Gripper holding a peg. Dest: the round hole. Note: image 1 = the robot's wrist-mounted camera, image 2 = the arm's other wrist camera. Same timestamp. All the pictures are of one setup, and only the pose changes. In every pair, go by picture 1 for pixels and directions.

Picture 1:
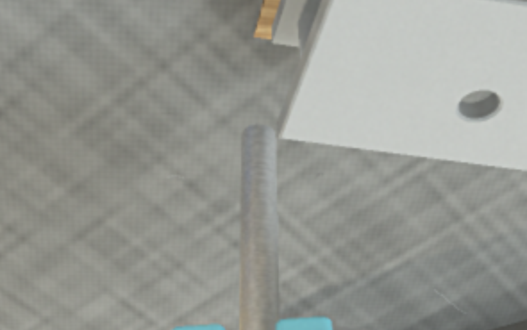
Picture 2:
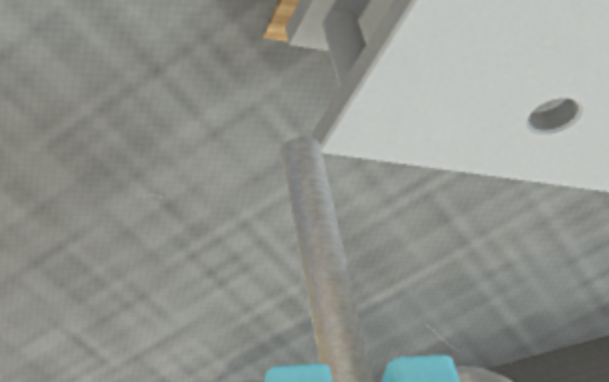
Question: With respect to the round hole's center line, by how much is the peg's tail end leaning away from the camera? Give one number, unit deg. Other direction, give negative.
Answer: -1
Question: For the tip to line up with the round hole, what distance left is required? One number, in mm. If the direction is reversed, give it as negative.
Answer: -32.5
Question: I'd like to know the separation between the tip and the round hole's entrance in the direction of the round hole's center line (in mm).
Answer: 2.1

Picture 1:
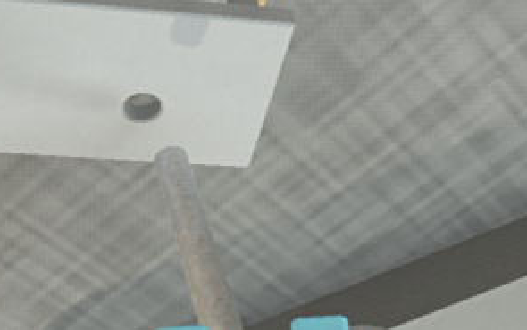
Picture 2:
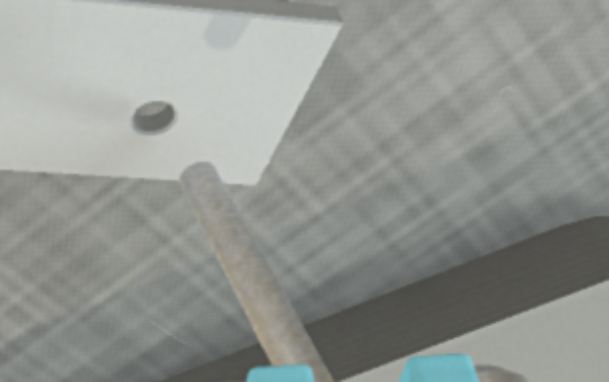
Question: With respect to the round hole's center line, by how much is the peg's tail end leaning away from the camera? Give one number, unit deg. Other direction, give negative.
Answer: -4
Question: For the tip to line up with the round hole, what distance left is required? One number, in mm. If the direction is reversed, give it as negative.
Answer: 3.8
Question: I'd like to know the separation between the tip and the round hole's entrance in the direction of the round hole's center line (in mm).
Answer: 11.1

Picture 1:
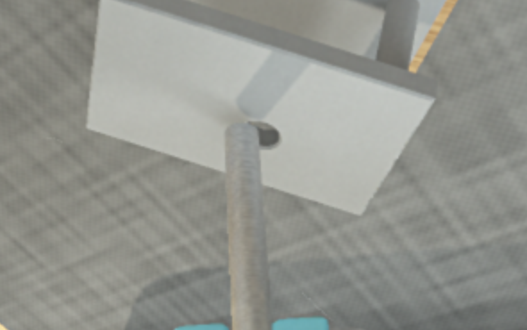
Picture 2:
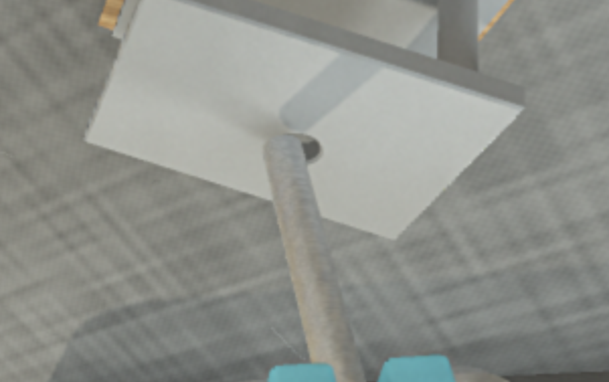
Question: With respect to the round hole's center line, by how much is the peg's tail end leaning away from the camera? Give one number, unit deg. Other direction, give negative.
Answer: -6
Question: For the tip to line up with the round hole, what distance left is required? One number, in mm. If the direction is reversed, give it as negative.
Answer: -2.8
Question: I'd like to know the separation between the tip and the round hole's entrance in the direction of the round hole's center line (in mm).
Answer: 2.6

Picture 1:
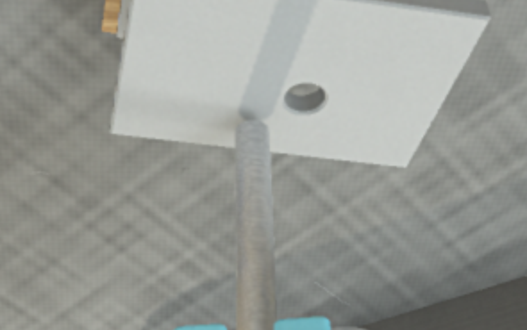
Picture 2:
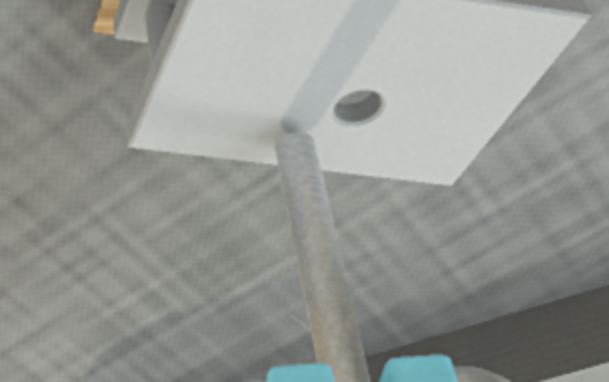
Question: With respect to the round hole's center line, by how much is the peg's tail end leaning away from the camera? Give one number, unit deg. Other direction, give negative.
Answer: 0
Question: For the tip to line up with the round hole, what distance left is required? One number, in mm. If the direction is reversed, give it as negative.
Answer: -8.2
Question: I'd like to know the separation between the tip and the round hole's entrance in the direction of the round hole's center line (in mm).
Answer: 2.0

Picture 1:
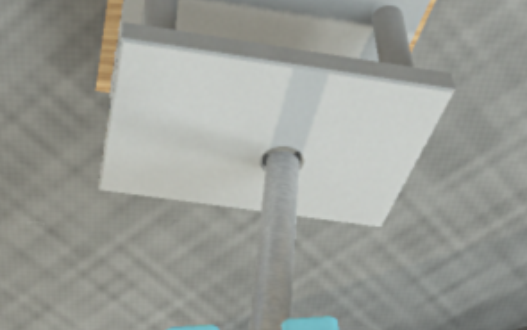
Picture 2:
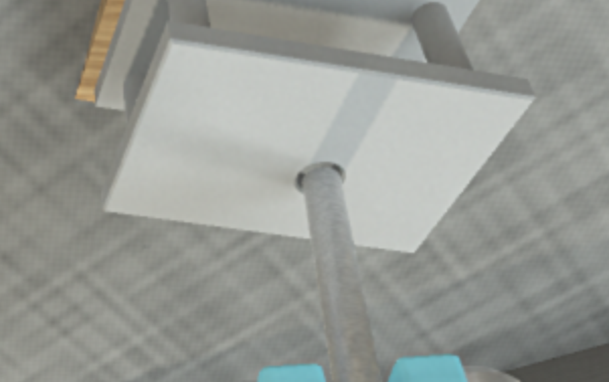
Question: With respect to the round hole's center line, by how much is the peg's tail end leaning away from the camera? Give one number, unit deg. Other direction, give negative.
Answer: -8
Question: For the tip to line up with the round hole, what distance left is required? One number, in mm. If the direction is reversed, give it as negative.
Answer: 0.1
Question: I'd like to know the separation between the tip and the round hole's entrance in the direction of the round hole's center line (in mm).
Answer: 0.6

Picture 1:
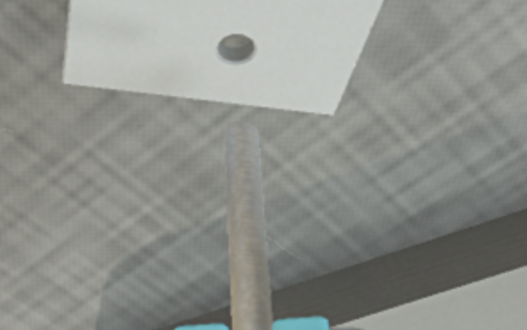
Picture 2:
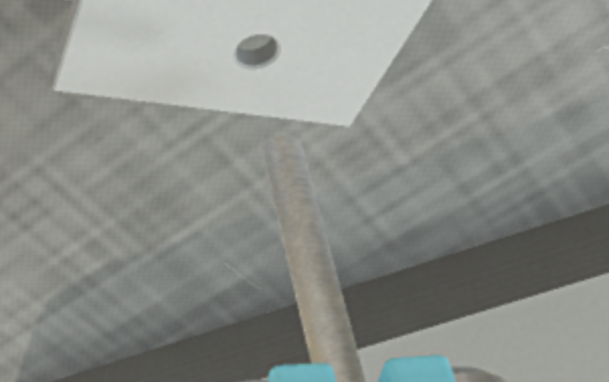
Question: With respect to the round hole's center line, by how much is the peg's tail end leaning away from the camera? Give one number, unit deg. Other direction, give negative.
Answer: 0
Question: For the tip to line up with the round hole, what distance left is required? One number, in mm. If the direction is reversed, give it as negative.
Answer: 0.0
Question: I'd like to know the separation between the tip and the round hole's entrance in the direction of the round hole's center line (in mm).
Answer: 18.5
